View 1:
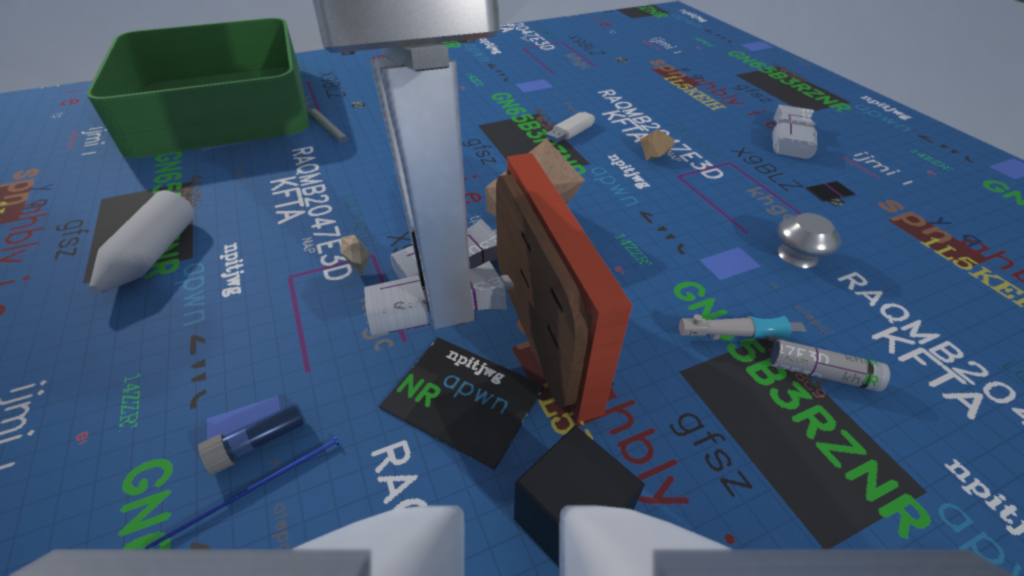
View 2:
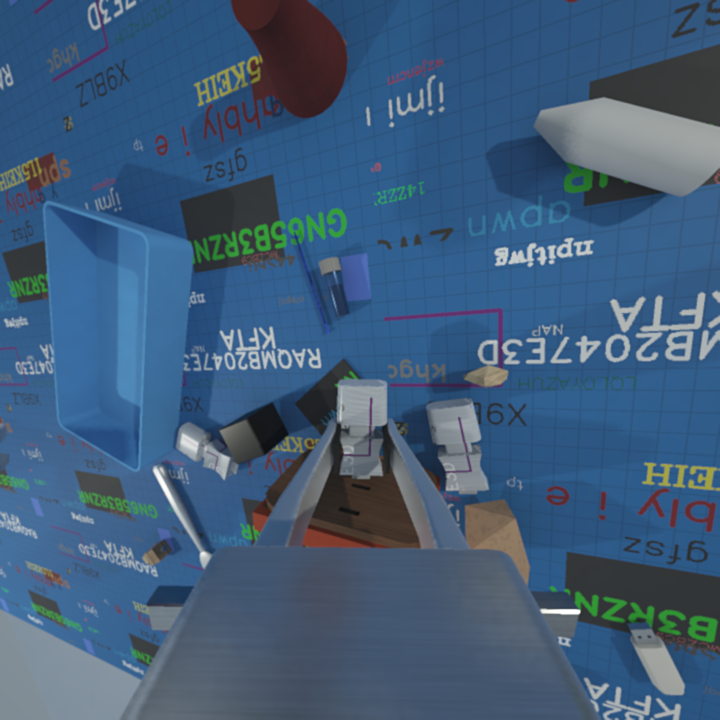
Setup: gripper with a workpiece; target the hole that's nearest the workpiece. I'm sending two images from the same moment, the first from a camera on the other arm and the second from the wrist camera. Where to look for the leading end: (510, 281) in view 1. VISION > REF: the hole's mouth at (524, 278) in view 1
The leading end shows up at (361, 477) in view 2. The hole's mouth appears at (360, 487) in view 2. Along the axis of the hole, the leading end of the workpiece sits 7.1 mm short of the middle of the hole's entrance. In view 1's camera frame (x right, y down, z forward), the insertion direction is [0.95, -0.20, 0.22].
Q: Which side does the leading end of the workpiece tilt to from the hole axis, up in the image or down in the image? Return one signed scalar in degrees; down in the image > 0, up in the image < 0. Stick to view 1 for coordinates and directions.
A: 0
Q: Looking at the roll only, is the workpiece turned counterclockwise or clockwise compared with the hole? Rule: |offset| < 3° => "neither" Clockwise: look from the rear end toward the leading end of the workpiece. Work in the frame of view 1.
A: counterclockwise
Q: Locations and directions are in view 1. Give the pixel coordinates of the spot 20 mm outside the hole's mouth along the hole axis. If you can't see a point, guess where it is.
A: (485, 286)
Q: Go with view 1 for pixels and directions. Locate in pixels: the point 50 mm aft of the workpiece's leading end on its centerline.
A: (409, 302)
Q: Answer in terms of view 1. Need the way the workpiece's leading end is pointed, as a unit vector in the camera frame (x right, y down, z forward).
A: [0.96, -0.20, 0.21]
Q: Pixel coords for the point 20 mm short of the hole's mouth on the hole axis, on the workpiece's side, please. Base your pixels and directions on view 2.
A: (360, 461)
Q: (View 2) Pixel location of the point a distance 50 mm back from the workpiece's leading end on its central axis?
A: (362, 410)
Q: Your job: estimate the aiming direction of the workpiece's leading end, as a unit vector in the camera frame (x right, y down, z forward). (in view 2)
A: [-0.01, 0.97, 0.23]
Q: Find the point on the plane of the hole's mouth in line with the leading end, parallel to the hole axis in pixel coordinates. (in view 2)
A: (360, 486)
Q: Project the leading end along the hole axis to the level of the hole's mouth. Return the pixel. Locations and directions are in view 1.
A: (524, 278)
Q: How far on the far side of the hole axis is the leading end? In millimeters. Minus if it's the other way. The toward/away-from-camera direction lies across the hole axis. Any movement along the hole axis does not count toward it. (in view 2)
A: 0.3
